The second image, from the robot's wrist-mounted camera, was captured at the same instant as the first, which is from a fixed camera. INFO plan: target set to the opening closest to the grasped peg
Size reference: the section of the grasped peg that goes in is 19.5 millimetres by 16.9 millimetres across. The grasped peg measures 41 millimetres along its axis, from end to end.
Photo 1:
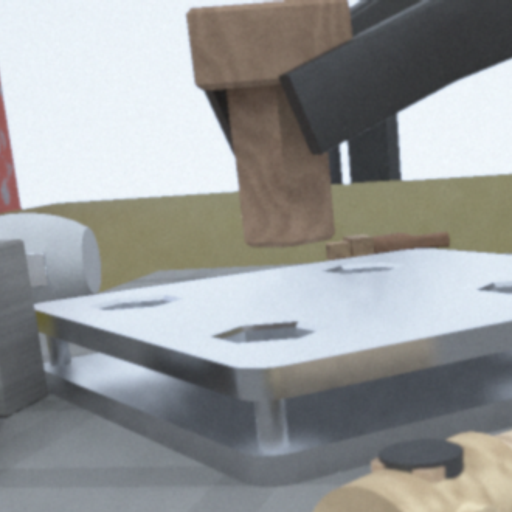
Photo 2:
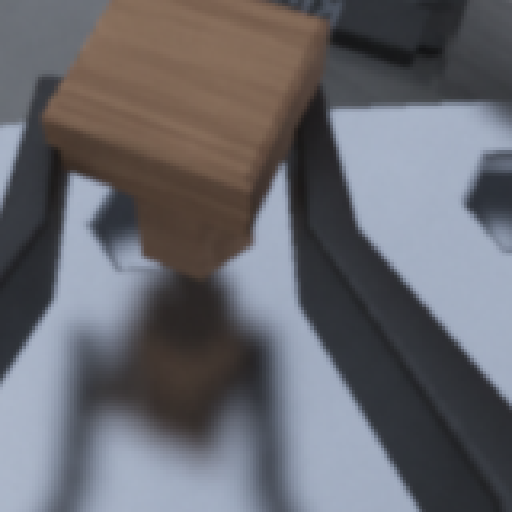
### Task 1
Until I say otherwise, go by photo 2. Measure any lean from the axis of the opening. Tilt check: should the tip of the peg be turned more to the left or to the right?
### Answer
left
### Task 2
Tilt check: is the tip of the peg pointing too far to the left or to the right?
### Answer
right
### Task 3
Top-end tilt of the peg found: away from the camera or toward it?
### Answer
The top end is tilted 2° away from the camera.
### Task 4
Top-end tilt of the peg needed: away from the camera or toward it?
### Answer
The top end needs tilting 2° toward the camera.
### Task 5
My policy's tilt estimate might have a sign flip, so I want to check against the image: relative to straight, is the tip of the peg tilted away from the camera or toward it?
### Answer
The tip is tilted toward the camera.
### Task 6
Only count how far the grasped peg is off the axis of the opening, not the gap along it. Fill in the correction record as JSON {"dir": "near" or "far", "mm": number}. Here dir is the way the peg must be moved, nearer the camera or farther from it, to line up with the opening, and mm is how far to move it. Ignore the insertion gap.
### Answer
{"dir": "far", "mm": 9.3}
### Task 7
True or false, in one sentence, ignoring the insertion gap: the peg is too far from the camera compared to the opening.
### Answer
False, it is not too far from the camera.
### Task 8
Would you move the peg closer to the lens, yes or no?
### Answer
No
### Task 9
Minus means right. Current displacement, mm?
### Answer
-7.2 mm
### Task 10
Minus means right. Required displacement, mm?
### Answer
7.2 mm
